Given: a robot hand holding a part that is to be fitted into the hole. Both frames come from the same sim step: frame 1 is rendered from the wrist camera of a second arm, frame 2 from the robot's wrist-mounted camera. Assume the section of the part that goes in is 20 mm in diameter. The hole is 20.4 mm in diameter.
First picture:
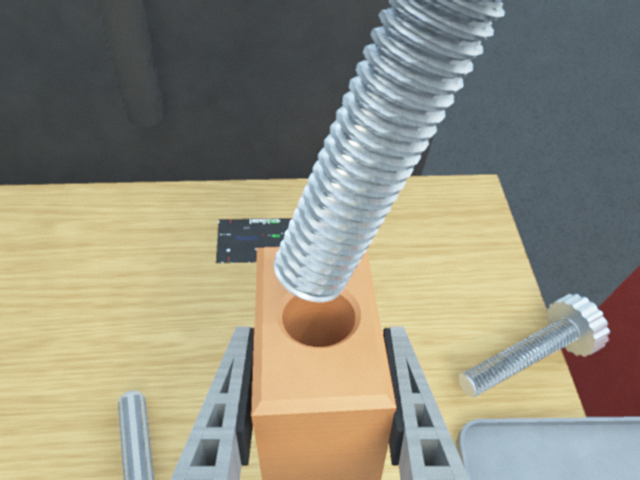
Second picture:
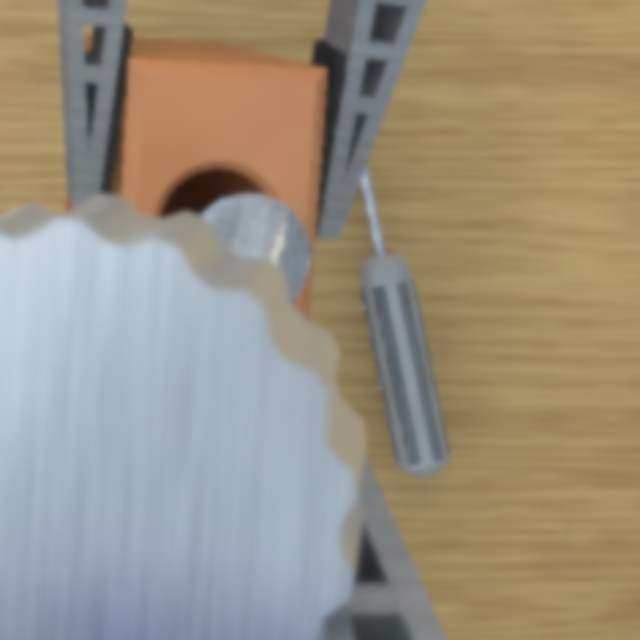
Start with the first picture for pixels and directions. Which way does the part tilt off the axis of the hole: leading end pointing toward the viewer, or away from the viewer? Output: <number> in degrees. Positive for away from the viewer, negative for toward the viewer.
-2
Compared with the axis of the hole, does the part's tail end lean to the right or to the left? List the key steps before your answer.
Leading end at (308, 274)
50 mm back along its center line: (392, 108)
If it were straight, that would be at (306, 97)
The difference has a component of 86.7 px to the right
At about 5.09 px/mm, that's 86.7 / 5.09 = 17.0 mm
Its tail end leans asin(17.0 / 50) = 20° that way, so its leading end points to the left
So: Right
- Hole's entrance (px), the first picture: (318, 313)
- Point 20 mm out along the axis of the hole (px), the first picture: (319, 262)
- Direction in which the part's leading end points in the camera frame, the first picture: [-0.35, 0.70, 0.62]
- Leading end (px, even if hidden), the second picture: (251, 251)
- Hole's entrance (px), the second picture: (218, 228)
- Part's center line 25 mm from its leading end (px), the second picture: (229, 282)
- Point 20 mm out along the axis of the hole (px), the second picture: (243, 251)
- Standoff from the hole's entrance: 14.5 mm
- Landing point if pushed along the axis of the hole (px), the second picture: (233, 235)
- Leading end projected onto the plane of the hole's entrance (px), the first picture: (309, 310)
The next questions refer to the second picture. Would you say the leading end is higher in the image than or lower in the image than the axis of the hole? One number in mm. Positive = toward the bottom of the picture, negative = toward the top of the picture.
+1.2
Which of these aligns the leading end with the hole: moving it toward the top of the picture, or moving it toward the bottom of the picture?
Up
